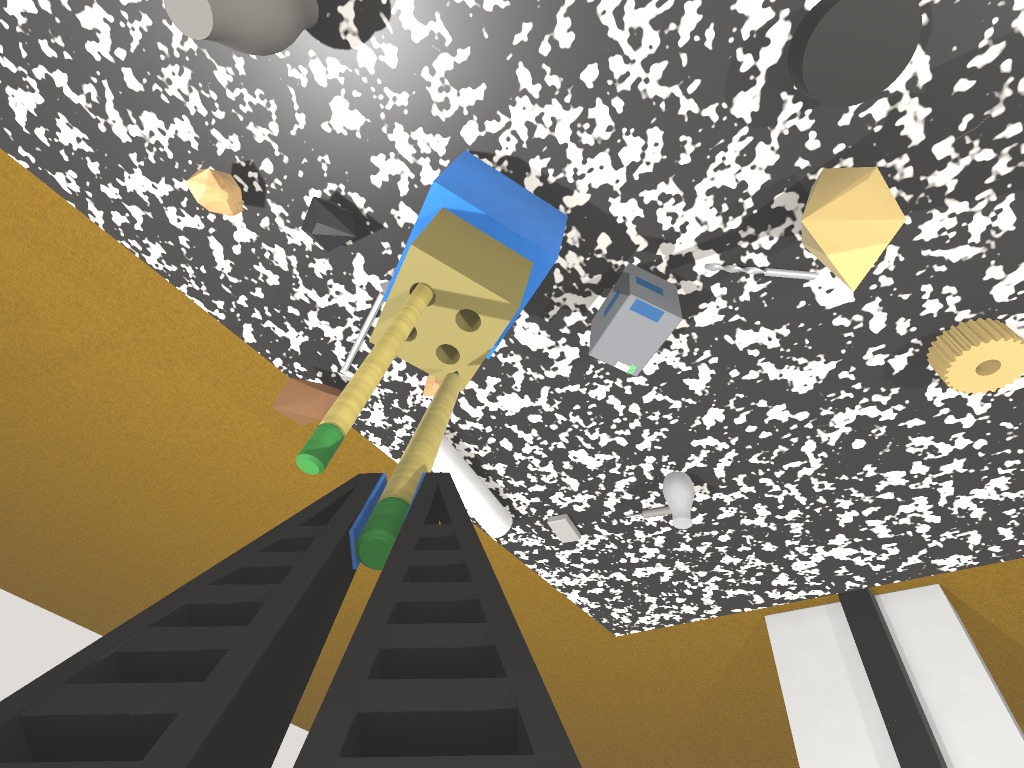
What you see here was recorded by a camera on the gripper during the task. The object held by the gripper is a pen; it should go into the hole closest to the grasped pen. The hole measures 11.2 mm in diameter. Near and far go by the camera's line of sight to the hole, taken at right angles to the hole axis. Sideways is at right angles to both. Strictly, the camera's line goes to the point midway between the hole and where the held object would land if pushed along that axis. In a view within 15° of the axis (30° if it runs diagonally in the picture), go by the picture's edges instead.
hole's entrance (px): [447, 354]
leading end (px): [457, 371]
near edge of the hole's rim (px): [451, 345]
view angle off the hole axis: 39 deg
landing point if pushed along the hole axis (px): [460, 363]
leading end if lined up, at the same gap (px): [443, 363]
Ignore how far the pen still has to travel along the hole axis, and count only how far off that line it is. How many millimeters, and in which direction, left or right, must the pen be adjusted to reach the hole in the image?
7 mm, left
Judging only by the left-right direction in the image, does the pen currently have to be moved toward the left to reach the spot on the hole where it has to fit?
Yes
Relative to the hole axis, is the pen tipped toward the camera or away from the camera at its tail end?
toward
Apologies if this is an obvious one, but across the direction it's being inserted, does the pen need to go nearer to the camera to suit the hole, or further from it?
nearer
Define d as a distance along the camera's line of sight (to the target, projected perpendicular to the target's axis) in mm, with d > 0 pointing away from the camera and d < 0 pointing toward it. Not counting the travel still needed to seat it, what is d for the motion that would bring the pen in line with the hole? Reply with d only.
-1
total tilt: 26 deg
